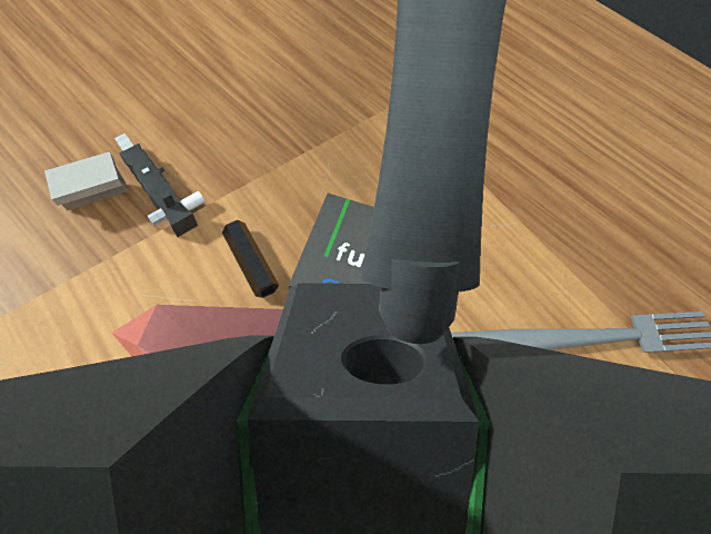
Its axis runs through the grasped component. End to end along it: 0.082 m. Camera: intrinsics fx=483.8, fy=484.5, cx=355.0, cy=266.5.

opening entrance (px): (384, 357)
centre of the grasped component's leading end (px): (414, 329)
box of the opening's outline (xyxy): [344, 336, 424, 382]
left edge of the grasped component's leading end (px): (387, 326)
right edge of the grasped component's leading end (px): (442, 331)
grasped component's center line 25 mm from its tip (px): (444, 62)
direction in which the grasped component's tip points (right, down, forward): [-0.05, 0.92, 0.40]
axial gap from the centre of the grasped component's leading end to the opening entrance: 5 mm
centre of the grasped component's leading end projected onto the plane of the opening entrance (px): (412, 366)
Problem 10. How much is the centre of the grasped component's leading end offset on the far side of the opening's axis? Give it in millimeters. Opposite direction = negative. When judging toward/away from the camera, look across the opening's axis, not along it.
-1
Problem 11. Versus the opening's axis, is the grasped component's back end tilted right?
yes
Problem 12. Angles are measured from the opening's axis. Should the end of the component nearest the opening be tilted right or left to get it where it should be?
right
